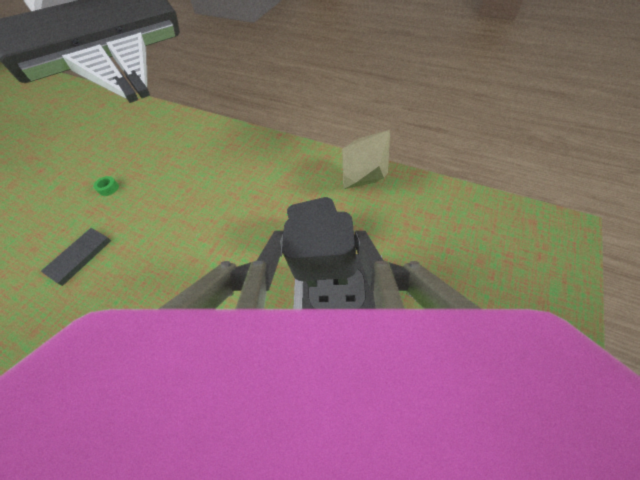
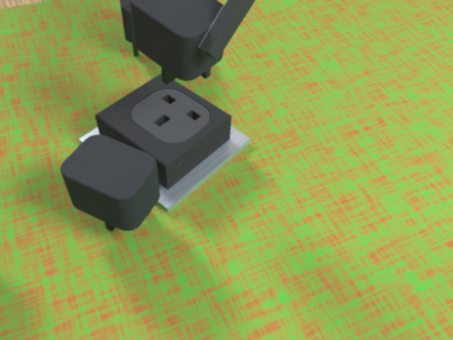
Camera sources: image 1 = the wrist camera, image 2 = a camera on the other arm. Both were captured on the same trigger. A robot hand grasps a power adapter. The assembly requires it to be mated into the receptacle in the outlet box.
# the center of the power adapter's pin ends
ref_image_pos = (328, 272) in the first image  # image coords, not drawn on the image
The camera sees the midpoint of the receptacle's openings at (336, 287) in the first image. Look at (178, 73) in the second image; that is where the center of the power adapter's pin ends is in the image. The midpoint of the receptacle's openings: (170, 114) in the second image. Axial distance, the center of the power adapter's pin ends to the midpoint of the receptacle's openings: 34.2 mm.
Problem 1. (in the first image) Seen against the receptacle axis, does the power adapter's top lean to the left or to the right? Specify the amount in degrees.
6° left
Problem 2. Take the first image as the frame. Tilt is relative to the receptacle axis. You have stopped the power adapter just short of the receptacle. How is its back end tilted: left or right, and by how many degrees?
Left, 6°
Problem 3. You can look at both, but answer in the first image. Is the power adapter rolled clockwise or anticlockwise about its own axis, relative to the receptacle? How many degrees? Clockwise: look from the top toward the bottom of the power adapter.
0°
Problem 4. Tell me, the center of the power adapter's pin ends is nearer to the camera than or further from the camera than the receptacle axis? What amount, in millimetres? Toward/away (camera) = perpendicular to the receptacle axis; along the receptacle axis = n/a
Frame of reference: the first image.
2.7 mm nearer
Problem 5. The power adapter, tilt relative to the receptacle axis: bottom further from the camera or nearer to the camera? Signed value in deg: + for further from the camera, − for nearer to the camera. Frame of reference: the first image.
-3
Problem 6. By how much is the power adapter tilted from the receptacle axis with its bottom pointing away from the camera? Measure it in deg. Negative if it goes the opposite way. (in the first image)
-3
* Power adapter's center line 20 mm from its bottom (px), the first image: (324, 257)
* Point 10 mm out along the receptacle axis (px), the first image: (336, 282)
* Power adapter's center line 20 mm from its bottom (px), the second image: (178, 46)
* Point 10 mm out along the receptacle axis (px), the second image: (169, 102)
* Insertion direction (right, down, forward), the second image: [-0.05, 0.64, 0.77]
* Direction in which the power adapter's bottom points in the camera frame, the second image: [-0.09, 0.55, 0.83]
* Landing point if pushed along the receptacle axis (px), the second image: (180, 116)
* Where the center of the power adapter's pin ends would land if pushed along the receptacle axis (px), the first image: (329, 291)
